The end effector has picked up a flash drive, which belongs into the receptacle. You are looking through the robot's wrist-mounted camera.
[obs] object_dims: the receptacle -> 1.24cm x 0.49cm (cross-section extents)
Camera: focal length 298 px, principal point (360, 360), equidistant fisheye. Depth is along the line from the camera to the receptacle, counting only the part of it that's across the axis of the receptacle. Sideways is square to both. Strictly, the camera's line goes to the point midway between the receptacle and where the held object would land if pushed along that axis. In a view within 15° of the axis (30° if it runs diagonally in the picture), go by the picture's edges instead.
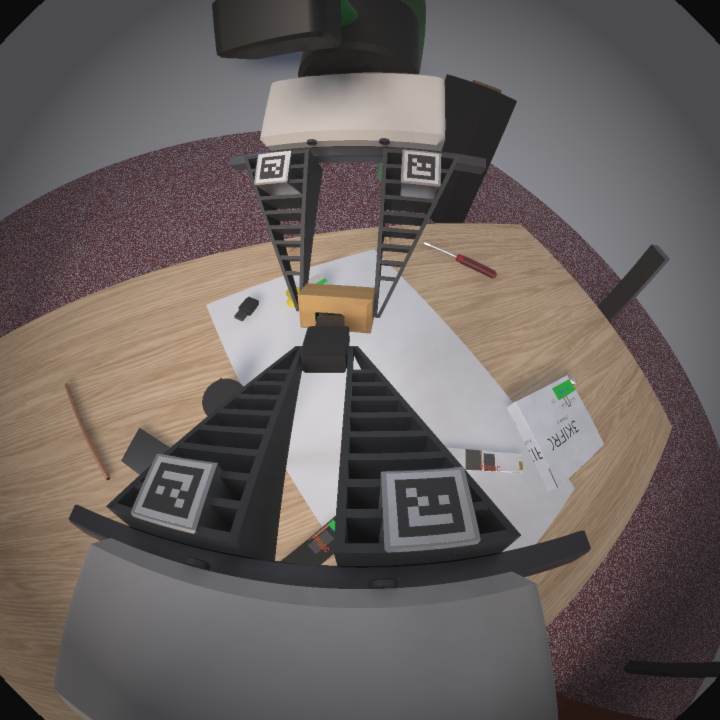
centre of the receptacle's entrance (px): (328, 318)
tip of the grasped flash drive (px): (331, 319)
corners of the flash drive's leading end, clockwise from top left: (317, 315), (344, 315), (344, 324), (318, 324)
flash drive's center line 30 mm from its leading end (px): (324, 360)
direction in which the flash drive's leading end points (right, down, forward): [0.00, -0.60, 0.80]
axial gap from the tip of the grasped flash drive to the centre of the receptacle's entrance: 2.6 mm
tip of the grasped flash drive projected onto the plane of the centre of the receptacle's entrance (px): (332, 317)
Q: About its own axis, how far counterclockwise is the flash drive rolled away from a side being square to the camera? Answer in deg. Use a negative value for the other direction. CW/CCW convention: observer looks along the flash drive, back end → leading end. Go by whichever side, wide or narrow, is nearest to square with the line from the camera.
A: 12
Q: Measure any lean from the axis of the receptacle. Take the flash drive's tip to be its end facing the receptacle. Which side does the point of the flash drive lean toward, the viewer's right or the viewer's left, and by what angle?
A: The viewer's left, 7°
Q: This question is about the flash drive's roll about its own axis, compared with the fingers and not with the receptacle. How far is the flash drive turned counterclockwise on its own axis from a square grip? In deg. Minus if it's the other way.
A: 0
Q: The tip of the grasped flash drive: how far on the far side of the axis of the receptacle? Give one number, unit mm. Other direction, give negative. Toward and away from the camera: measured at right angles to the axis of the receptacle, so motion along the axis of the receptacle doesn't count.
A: -1.3
